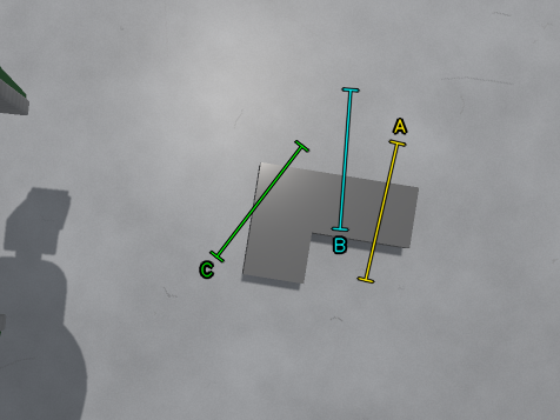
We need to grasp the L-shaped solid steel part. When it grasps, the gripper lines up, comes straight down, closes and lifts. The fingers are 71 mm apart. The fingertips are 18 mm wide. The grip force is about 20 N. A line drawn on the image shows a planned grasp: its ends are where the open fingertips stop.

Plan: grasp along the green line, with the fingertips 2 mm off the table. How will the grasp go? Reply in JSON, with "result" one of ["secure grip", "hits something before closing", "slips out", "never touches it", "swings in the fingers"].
{"result": "slips out"}
